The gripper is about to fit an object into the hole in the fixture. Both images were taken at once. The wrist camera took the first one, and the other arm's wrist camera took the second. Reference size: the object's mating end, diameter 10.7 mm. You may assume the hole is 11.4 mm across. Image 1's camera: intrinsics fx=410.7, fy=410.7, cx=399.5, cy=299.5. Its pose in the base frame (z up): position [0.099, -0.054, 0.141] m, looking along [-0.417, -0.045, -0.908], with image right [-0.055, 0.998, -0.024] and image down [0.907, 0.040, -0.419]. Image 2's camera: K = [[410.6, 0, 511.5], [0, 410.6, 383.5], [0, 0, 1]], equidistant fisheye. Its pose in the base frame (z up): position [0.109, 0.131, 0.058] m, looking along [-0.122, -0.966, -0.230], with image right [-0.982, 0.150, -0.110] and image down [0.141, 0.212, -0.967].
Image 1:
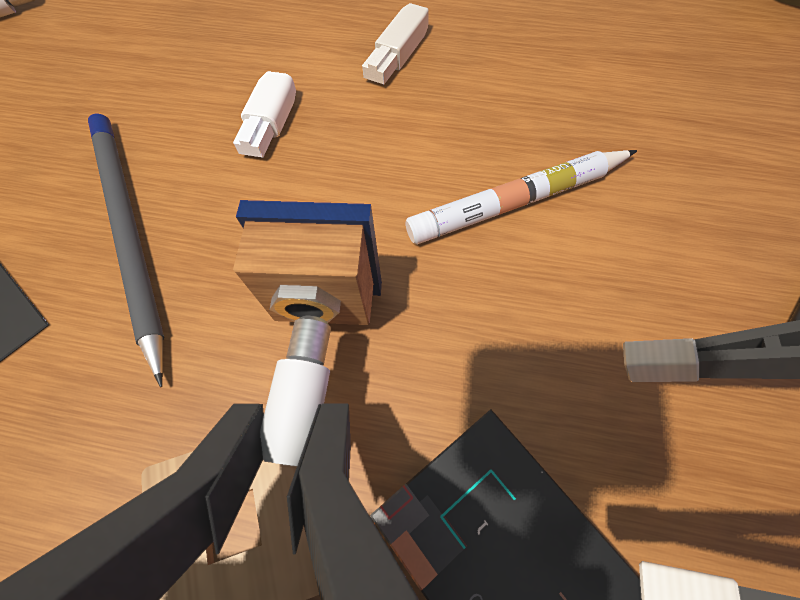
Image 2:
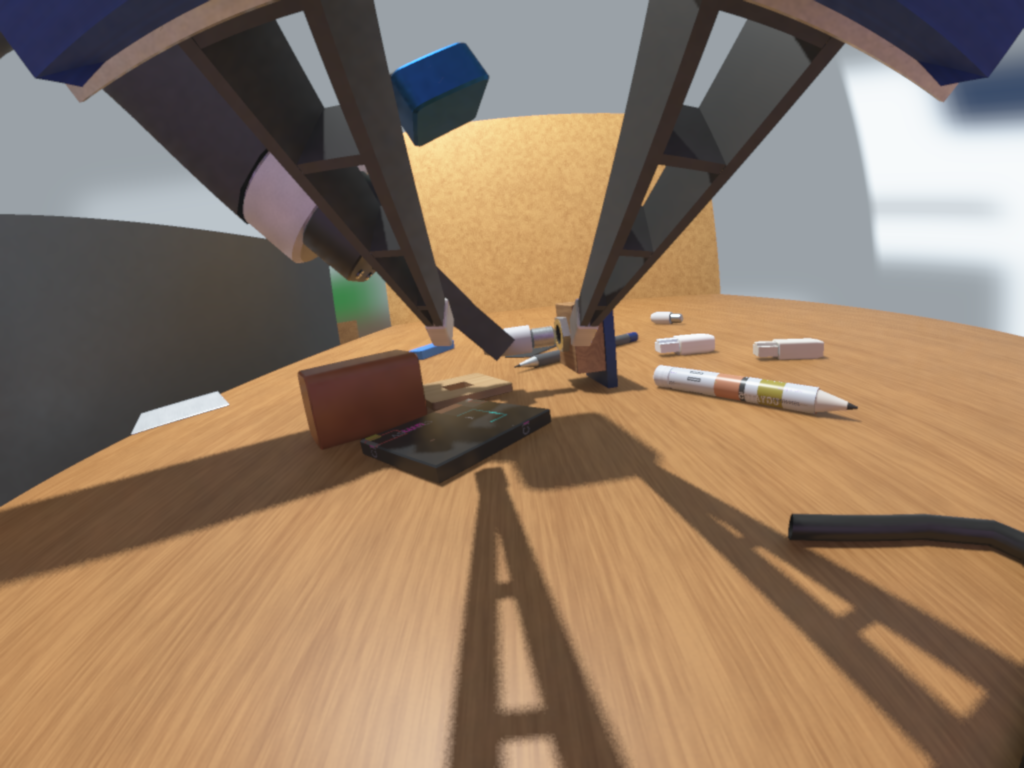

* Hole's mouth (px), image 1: (304, 311)
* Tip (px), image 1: (314, 320)
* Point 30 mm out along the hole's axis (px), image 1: (287, 414)
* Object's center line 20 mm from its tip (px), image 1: (299, 388)
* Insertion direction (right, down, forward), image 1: [0.06, -0.91, 0.42]
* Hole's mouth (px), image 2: (558, 334)
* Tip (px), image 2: (555, 335)
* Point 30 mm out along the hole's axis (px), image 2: (505, 341)
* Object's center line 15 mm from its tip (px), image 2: (527, 339)
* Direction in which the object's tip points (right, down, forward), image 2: [0.99, -0.15, 0.05]
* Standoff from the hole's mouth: 2.8 mm
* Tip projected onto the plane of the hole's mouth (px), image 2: (560, 334)
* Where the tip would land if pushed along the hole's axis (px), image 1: (315, 311)
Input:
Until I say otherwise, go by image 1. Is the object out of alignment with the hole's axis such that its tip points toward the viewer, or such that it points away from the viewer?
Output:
Toward
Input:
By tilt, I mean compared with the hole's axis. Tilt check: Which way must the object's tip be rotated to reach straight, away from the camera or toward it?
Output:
The tip must be rotated 2° away from the camera.
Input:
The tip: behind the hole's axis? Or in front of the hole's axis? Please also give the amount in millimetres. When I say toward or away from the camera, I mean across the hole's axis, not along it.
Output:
1.0 mm in front
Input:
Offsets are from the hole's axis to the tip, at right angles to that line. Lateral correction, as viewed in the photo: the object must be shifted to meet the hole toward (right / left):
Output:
Left
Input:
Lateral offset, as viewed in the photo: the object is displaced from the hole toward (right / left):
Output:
Right
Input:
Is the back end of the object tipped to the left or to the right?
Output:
left
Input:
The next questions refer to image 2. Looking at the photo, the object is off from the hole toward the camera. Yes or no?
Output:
Yes
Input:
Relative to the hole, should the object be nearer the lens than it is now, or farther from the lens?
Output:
Farther
